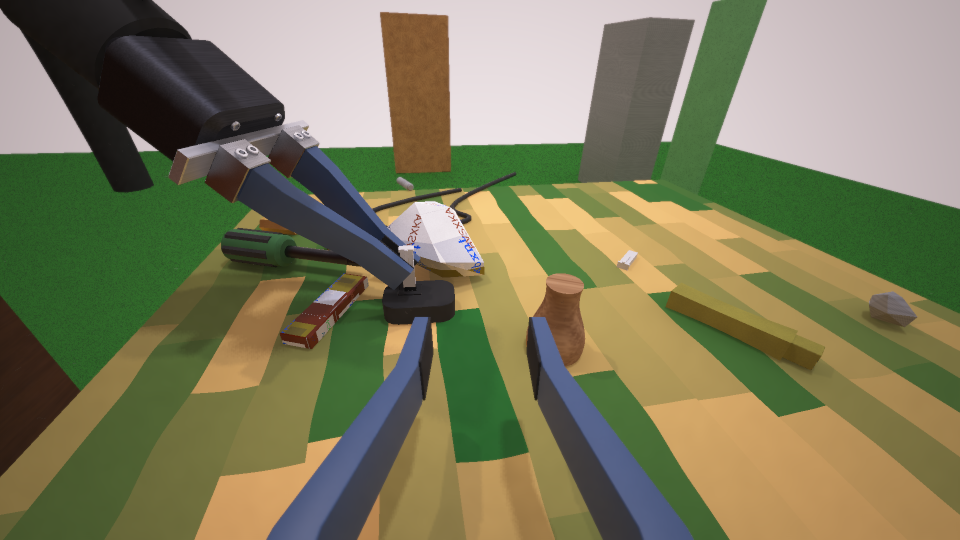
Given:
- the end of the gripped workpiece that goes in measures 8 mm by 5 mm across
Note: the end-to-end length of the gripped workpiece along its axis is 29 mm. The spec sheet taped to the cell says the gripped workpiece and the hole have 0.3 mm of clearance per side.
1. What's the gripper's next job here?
It's lined up and straight, so guide it straight in.
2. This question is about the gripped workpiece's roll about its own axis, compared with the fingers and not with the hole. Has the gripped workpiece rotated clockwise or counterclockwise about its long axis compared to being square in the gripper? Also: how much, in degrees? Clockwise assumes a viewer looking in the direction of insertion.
Hard to tell from this view: probably between 4° clockwise and 33° counterclockwise. I'd look again from closer, or from another side.
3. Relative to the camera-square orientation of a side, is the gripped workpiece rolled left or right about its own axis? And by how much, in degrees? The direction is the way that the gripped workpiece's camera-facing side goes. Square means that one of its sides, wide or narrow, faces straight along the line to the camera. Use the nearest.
Unclear from this view: probably between 22° left and 15° right. A closer look or another angle would help.
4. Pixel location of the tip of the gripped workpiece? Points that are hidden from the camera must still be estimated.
(409, 285)
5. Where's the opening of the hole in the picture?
(410, 288)
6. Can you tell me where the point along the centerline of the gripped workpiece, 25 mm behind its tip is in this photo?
(406, 253)
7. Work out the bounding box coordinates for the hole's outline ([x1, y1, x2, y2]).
[403, 286, 416, 291]
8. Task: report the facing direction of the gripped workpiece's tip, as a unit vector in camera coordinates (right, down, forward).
[-0.02, 0.86, 0.52]
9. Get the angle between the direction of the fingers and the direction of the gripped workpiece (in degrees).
49°
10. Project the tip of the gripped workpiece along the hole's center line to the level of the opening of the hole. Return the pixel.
(410, 288)
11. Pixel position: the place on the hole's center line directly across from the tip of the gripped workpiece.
(409, 285)
